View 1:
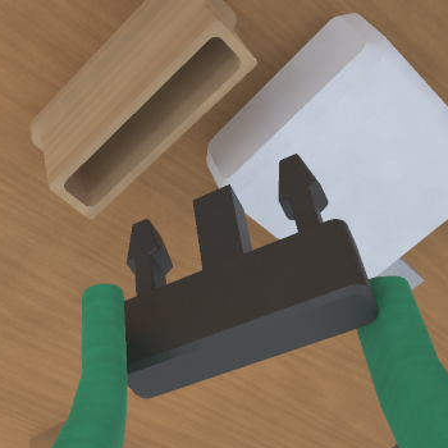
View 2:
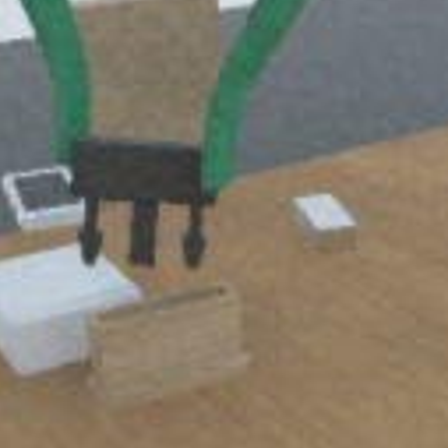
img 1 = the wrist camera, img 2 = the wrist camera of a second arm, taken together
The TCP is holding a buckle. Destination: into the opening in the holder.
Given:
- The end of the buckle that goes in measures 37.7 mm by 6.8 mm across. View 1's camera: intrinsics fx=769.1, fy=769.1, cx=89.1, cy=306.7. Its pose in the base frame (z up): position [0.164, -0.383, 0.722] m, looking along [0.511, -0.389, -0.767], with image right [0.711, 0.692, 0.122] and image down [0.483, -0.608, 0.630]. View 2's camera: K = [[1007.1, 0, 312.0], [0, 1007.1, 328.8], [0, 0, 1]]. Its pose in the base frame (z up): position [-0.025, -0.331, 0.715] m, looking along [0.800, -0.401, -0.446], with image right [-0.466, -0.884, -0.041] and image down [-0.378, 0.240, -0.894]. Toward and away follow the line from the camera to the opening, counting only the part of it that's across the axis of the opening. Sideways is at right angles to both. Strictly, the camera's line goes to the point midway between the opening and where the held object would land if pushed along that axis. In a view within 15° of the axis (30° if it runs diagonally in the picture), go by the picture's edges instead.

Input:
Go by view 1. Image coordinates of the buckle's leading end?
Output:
(217, 202)
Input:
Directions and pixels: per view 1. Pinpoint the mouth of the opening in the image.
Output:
(149, 127)
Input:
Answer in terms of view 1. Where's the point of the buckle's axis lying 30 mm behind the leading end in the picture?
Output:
(238, 320)
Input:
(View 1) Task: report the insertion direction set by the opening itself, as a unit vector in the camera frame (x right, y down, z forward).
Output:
[-0.12, -0.63, 0.77]
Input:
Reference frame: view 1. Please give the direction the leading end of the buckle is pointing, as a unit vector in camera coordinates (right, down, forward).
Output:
[0.00, -0.73, 0.68]
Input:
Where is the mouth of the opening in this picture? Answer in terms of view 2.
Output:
(162, 303)
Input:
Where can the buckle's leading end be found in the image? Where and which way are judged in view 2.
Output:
(141, 263)
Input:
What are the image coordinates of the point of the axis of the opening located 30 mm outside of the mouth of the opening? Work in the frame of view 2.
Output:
(150, 203)
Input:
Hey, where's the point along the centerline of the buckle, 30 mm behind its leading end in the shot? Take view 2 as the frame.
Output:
(146, 164)
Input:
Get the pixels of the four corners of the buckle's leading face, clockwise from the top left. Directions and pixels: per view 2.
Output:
(82, 257), (196, 262), (199, 269), (82, 265)
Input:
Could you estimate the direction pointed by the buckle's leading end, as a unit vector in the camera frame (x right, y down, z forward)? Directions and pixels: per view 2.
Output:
[-0.12, 0.93, 0.36]
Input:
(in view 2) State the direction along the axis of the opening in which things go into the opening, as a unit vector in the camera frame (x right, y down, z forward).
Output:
[0.04, 0.89, 0.45]
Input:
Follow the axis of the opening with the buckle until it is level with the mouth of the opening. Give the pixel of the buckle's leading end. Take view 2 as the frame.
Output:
(143, 280)
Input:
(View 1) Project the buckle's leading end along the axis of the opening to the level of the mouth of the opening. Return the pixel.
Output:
(210, 187)
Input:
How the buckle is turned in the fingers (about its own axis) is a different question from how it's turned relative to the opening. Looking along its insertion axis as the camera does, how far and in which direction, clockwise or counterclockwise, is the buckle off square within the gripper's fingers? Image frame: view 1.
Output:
It's 28° counterclockwise off square in the fingers.
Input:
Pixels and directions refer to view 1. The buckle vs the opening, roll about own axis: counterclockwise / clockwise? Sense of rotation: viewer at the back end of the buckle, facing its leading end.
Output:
clockwise
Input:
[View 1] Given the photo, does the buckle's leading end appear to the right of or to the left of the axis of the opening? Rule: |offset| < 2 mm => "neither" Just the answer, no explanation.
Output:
right
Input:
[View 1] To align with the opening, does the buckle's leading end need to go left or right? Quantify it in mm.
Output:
left, 6.0 mm
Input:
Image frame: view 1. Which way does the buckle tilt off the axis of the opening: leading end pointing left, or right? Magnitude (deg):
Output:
right, 10°
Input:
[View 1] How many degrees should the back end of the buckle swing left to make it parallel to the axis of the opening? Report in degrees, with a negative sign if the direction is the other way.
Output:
-10
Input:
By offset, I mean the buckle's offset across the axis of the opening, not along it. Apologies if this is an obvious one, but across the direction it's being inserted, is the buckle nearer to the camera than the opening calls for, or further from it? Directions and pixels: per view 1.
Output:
further
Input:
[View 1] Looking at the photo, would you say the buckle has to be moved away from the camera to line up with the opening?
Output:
No
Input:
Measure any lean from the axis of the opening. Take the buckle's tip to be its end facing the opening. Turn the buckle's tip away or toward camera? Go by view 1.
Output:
away
